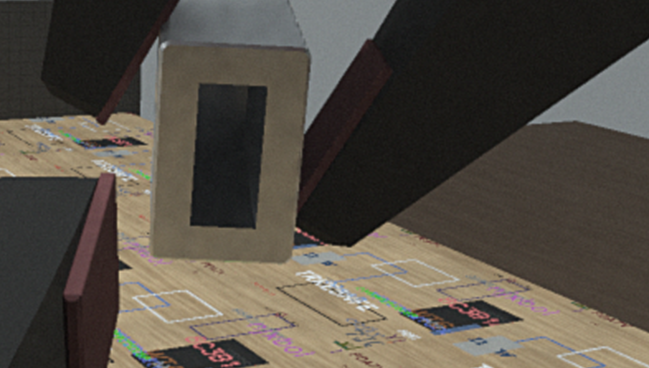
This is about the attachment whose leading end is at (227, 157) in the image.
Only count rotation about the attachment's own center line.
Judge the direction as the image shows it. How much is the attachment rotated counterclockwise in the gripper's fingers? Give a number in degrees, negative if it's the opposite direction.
27
